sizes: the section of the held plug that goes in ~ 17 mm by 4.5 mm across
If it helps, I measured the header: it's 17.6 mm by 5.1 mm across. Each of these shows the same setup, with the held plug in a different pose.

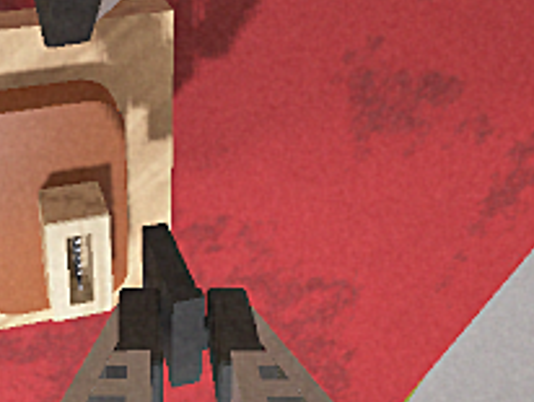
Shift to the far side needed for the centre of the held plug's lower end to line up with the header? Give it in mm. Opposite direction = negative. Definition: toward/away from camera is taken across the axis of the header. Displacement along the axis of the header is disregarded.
7.5

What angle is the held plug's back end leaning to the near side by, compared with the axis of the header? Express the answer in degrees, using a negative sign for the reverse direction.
0

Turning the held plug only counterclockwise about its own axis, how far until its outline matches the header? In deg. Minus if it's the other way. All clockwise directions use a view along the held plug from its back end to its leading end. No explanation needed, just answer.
0
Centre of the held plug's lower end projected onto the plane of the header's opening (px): (136, 219)

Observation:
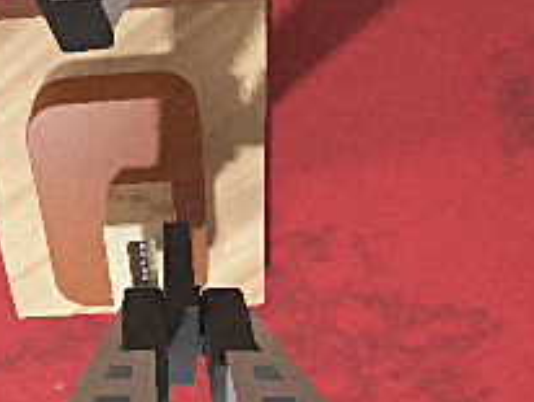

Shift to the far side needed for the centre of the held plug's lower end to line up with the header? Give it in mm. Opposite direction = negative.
5.0

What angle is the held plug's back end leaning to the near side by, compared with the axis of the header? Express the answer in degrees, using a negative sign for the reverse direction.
0

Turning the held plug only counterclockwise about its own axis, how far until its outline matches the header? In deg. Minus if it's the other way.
4
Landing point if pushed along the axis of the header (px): (175, 255)

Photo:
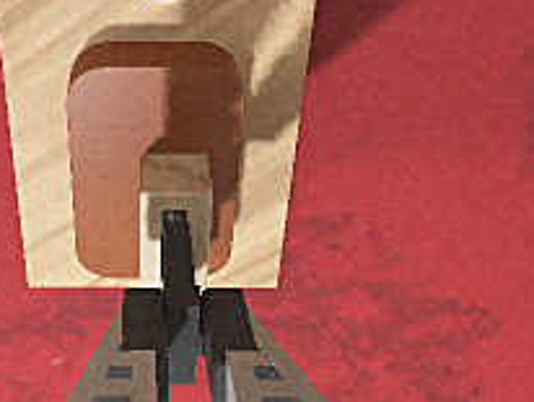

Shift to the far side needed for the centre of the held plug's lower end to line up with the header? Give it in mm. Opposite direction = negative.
0.0

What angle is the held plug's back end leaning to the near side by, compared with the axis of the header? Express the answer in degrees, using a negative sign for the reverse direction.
0

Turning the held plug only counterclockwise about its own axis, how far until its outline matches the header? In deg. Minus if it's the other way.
0
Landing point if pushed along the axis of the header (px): (174, 247)
